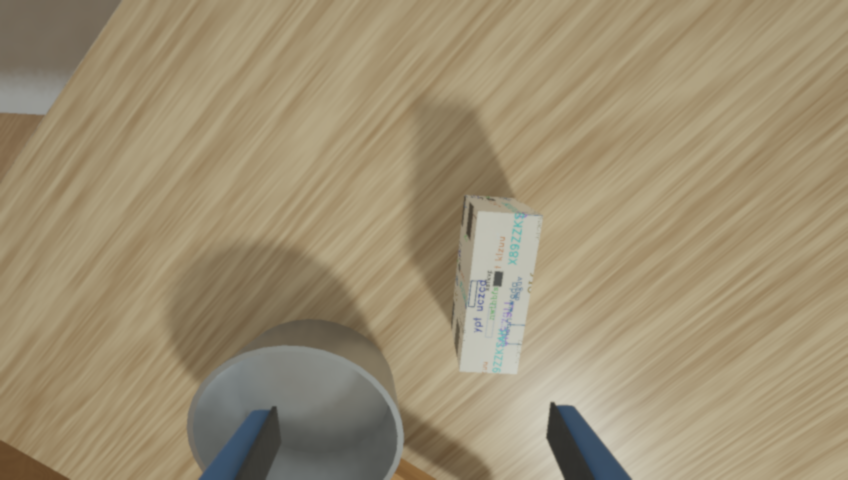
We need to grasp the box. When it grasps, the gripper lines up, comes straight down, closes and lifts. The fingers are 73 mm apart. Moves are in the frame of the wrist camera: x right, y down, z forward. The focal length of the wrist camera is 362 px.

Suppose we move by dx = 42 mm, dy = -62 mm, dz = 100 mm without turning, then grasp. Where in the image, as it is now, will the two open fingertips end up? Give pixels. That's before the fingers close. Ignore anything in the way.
(429, 218) and (561, 217)

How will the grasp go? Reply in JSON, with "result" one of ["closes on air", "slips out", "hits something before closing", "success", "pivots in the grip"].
{"result": "success"}

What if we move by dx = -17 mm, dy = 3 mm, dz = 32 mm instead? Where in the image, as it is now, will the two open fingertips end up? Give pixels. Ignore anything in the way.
(266, 386) and (469, 383)

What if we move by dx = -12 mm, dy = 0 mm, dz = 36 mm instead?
(284, 374) and (481, 371)

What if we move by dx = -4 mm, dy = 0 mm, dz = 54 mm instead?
(319, 358) and (493, 356)

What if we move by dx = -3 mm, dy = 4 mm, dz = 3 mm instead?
(271, 433) and (532, 428)

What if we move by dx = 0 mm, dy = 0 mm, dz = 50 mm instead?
(328, 362) and (506, 359)

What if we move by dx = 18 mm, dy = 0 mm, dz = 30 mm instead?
(363, 381) and (569, 378)

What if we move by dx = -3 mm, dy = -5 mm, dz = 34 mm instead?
(308, 363) and (508, 361)
